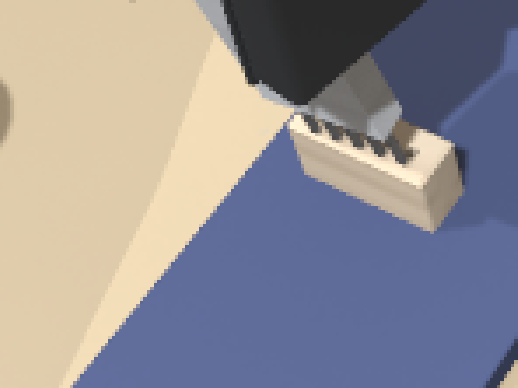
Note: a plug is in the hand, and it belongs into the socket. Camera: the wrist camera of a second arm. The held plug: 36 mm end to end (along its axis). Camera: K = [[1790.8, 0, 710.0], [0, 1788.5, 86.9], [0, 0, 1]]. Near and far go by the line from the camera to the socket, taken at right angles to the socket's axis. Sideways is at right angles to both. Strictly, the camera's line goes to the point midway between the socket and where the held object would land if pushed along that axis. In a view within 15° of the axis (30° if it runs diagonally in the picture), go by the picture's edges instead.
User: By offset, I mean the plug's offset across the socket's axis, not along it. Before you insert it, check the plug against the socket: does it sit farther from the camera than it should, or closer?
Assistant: Closer

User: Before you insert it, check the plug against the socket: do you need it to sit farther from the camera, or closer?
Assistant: Farther

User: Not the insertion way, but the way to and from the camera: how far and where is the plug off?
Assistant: 1.7 mm too close to the camera

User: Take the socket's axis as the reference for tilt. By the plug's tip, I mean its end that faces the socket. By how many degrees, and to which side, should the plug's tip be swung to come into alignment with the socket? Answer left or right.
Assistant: 9 degrees, left

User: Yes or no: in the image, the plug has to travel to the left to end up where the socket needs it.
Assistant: No
